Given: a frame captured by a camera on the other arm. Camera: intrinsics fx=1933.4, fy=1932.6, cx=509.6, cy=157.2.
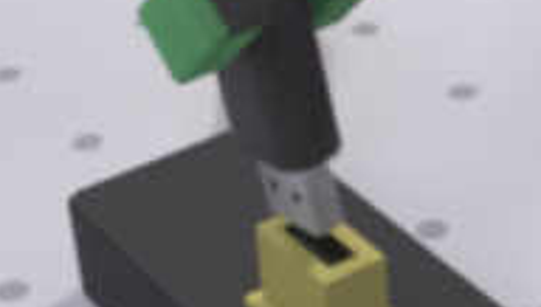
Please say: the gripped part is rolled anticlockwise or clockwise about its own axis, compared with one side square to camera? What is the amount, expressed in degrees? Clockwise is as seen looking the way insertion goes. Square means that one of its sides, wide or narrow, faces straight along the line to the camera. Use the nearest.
Anticlockwise, 29°
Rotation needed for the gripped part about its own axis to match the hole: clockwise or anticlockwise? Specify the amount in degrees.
Clockwise, 4°
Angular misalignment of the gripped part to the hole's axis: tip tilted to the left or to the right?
Right
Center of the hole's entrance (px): x=319, y=241
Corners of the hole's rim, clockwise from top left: x=281, y=227, x=310, y=215, x=358, y=255, x=329, y=268
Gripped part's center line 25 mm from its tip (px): x=267, y=64
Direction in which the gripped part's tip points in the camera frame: [0.16, 0.84, 0.52]
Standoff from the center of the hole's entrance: 2.6 mm
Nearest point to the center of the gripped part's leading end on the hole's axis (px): x=318, y=226
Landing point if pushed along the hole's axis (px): x=308, y=232
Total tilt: 8°
